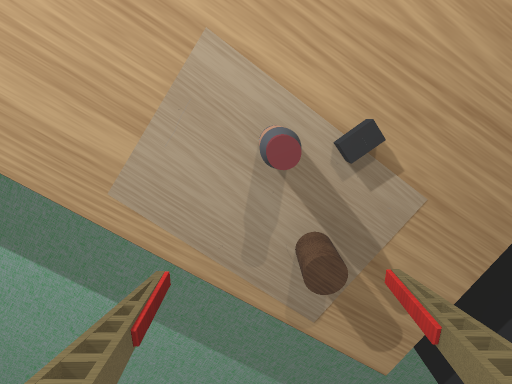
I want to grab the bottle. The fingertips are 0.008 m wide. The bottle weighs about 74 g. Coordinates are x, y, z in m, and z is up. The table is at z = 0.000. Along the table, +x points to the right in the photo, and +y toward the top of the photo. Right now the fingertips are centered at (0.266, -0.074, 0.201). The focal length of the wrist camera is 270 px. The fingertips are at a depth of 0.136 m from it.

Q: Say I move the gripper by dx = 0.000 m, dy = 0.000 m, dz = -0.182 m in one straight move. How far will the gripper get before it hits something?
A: All the way

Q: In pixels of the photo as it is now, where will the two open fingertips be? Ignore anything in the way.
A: (218, 187) and (312, 186)

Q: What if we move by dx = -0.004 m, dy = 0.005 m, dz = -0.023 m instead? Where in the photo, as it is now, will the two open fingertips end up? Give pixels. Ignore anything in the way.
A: (175, 247) and (361, 245)

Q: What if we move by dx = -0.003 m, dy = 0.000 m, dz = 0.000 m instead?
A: (163, 277) and (378, 275)

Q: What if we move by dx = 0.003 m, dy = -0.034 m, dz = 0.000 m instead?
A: (181, 333) and (383, 331)

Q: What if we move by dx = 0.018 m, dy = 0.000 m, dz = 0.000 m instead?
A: (206, 277) and (420, 275)

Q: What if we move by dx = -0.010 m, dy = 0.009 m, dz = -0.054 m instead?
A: (179, 221) and (336, 220)

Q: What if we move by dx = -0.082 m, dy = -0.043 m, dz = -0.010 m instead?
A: (41, 331) and (226, 330)

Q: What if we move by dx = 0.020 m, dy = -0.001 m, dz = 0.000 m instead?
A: (209, 278) and (424, 276)
